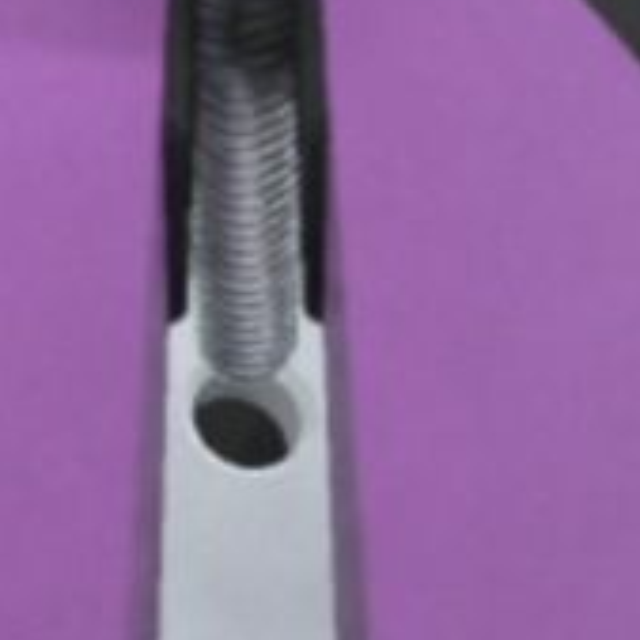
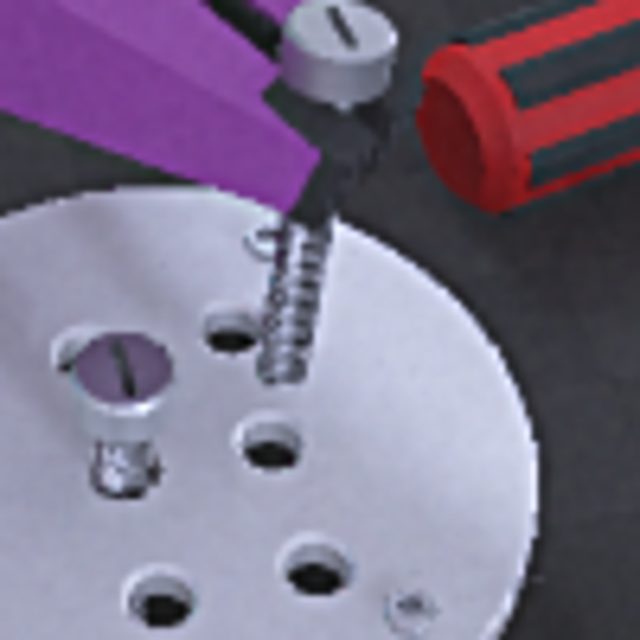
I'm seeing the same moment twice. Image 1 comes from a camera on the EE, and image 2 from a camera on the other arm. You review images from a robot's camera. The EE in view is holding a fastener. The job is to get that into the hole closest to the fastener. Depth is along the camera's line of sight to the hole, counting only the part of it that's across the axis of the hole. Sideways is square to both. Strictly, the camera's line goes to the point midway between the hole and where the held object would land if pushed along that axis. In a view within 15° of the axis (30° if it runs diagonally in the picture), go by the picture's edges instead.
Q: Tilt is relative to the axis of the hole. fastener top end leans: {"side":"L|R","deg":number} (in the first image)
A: {"side":"L","deg":11}

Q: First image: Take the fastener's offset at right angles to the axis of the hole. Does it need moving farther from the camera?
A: Yes.

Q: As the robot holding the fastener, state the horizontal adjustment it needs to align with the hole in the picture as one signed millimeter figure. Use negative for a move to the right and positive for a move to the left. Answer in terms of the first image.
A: -1.8 mm

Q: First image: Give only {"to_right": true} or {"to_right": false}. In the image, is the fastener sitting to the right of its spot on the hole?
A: {"to_right": false}

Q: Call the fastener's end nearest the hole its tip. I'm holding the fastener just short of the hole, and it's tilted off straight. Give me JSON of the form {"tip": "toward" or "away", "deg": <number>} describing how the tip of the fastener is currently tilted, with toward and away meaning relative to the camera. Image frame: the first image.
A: {"tip": "away", "deg": 5}

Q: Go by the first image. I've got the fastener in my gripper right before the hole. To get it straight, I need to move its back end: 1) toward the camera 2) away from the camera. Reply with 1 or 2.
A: 2
